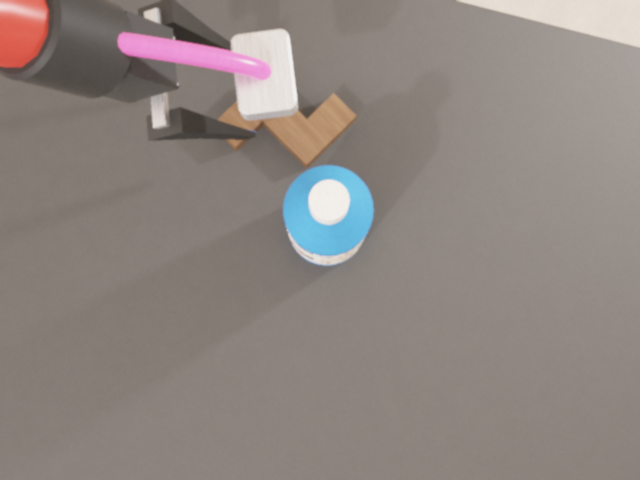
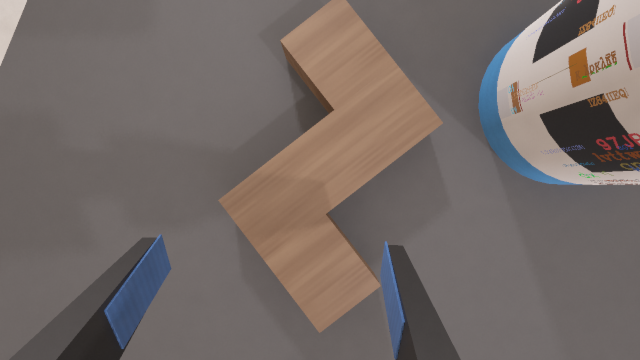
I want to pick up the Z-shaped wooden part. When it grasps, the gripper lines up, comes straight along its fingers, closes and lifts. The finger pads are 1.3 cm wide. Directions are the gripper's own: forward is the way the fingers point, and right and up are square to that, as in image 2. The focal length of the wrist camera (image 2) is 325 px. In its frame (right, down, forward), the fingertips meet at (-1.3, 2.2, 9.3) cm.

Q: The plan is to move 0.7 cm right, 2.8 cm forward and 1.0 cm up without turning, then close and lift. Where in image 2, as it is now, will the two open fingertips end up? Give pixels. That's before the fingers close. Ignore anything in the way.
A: (215, 174) and (394, 179)

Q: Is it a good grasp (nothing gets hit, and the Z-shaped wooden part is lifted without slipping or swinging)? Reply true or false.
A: false

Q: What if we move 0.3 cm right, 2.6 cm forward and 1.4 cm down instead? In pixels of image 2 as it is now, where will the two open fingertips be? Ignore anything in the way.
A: (214, 234) and (377, 239)
